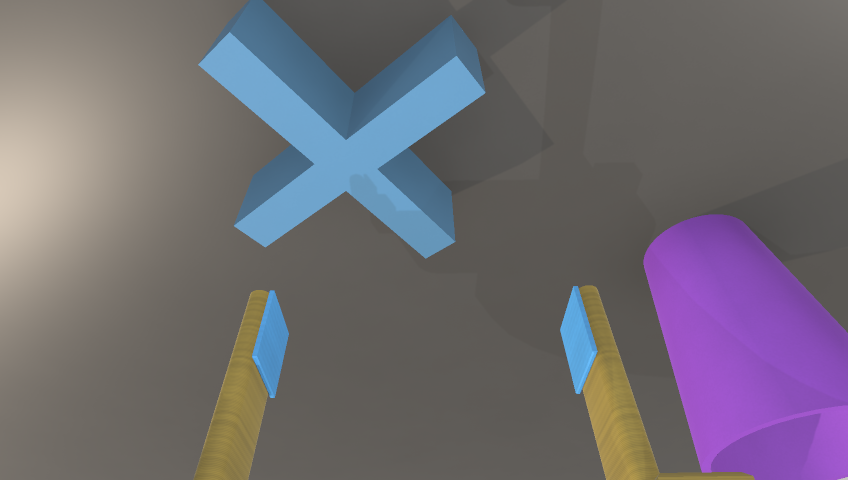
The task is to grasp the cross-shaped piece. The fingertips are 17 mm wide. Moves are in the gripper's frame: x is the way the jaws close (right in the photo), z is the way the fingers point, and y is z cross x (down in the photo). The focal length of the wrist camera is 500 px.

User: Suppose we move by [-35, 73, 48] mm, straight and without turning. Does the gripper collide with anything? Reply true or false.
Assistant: false

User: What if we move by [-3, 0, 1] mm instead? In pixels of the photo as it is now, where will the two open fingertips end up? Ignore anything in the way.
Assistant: [269, 309] and [551, 305]

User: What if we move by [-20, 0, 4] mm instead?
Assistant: [206, 299] and [483, 295]

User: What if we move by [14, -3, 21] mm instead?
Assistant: [346, 243] and [602, 239]

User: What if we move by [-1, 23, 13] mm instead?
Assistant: [304, 325] and [538, 322]
